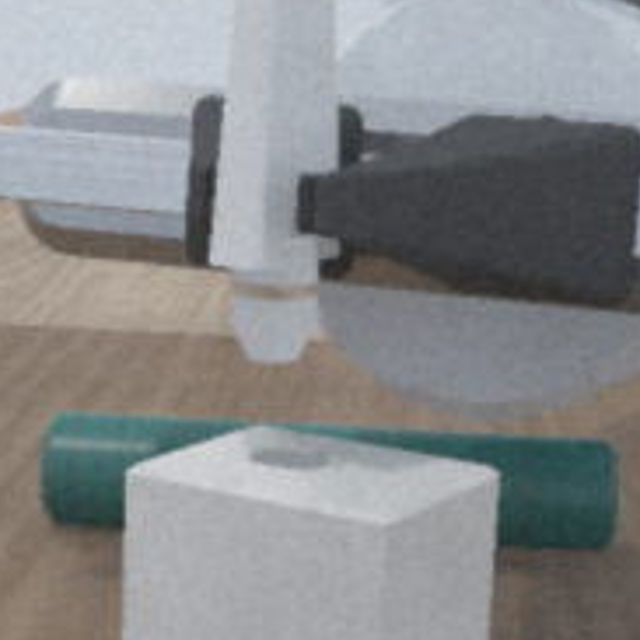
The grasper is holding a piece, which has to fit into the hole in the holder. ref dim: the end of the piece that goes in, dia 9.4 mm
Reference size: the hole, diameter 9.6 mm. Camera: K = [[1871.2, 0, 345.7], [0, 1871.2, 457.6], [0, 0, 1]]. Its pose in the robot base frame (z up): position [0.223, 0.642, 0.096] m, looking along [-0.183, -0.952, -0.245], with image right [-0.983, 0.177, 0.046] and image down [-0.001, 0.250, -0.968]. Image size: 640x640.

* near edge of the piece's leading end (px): (272, 362)
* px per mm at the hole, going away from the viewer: 2.1
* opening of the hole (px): (290, 456)
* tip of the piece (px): (272, 357)
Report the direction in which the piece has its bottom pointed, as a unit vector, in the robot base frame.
[0.00, 0.00, -1.00]
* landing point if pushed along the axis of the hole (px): (268, 467)
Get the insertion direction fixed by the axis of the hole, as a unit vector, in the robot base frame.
[0.00, 0.00, -1.00]
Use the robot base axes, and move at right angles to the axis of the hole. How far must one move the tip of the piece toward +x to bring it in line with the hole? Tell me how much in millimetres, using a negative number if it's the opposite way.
-3
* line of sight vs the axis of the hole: 76°
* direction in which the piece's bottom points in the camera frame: [-0.05, 0.97, 0.24]
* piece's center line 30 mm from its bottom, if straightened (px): (282, 82)
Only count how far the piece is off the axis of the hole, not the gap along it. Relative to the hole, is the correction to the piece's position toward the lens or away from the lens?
Away from the lens
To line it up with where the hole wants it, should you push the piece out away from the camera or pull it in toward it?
Push out
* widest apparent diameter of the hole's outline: 83 px
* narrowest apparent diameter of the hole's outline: 20 px
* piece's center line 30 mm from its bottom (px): (283, 82)
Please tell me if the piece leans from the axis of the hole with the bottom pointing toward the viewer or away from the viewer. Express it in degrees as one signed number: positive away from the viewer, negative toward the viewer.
0
